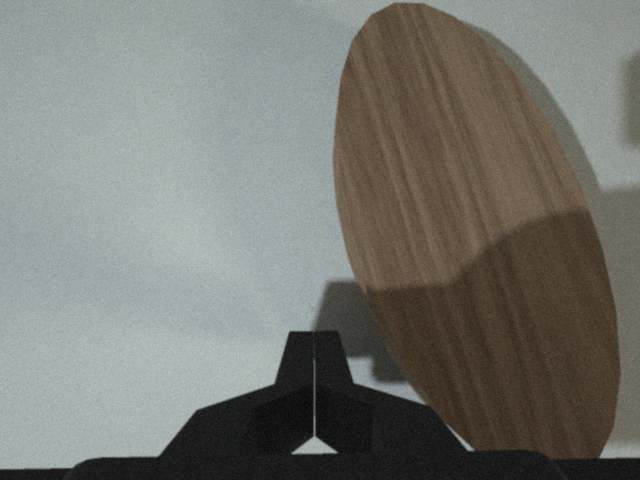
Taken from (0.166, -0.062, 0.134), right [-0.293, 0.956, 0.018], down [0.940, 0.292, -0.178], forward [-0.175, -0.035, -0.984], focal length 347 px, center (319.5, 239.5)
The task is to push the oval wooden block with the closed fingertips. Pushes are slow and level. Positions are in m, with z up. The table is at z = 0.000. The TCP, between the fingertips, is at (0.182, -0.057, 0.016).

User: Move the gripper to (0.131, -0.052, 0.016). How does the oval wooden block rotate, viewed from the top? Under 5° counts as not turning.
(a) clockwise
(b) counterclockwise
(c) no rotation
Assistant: a

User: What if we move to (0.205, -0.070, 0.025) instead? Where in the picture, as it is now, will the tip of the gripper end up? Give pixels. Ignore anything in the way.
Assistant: (249, 422)

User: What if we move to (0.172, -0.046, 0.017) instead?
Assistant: (356, 332)

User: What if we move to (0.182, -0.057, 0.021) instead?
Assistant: (314, 356)

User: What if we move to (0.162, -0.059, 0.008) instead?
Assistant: (324, 294)

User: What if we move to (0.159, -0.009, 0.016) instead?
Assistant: (472, 328)
